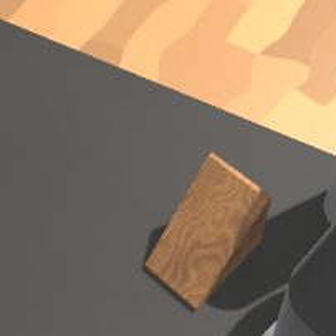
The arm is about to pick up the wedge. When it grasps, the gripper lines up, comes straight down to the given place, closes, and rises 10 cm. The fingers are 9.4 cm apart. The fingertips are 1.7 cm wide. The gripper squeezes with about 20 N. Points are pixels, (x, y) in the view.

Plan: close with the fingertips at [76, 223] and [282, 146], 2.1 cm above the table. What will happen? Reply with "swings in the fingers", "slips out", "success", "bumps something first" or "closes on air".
slips out
